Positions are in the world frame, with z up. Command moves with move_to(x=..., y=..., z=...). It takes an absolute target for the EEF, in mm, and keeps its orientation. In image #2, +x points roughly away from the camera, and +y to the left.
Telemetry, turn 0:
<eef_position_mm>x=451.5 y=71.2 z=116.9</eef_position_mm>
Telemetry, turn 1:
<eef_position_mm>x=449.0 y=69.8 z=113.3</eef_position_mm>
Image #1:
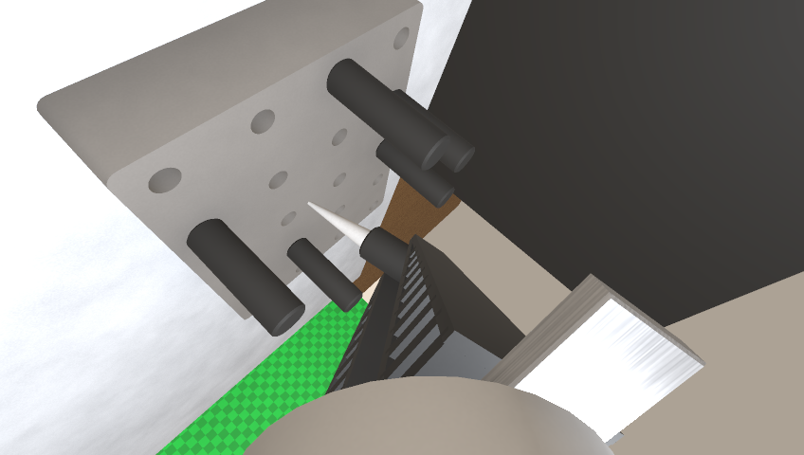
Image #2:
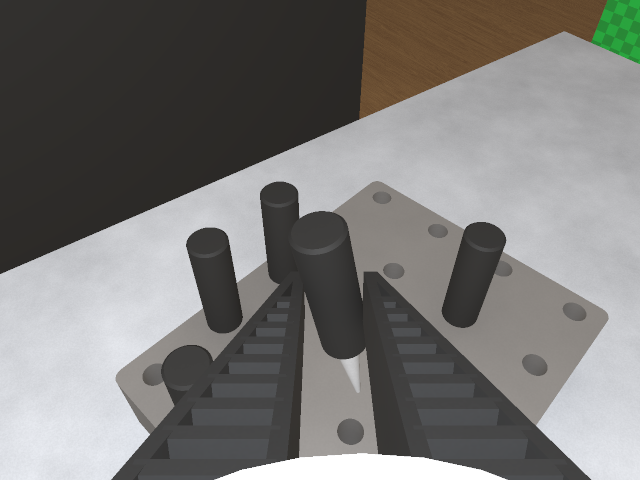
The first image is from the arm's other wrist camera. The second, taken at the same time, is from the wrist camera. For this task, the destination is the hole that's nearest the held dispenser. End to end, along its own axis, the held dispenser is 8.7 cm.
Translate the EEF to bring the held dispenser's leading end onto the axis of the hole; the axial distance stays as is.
move_to(x=438.8, y=71.9, z=113.3)
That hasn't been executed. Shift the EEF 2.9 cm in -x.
move_to(x=420.0, y=69.8, z=113.3)
